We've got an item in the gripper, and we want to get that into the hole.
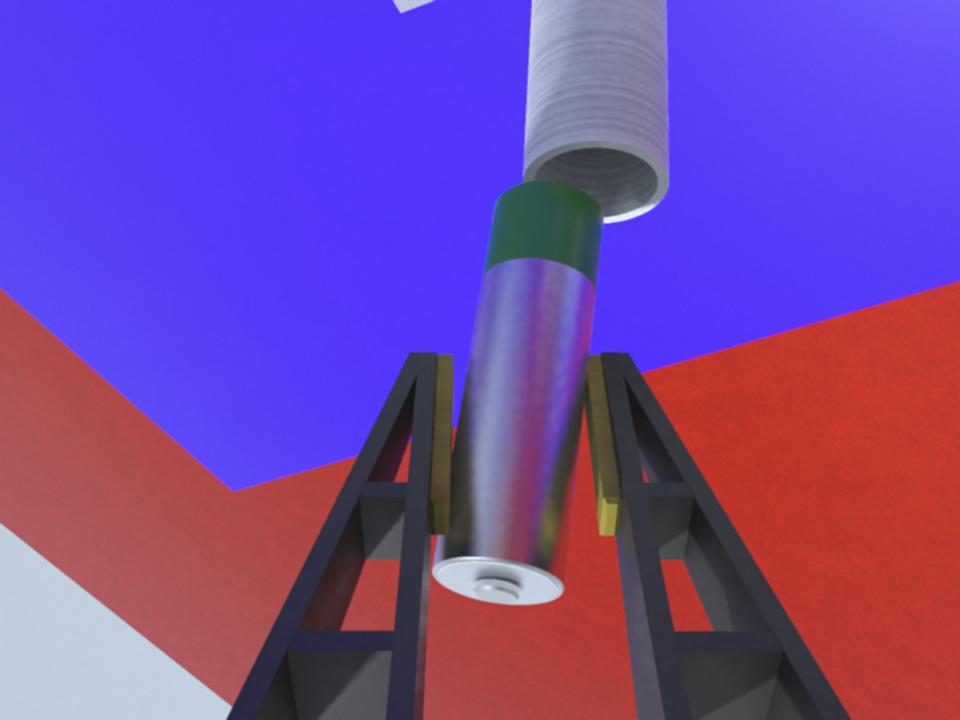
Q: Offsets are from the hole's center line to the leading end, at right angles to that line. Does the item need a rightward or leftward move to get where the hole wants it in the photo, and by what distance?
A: Rightward, 6 mm

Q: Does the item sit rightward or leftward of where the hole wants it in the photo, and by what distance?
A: Leftward, 6 mm

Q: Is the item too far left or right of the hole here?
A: left

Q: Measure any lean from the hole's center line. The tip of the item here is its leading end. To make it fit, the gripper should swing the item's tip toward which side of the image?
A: Left

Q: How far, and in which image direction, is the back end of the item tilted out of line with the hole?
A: 4.4° to the left

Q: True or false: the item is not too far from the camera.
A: False

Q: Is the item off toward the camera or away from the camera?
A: away from the camera

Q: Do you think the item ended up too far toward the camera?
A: No

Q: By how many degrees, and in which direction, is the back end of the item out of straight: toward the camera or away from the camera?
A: 5.3°, toward the camera
